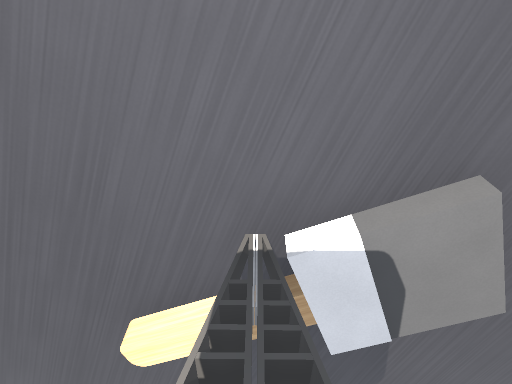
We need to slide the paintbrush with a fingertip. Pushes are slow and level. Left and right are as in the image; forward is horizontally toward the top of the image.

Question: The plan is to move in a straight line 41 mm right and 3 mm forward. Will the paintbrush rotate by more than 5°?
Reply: Yes
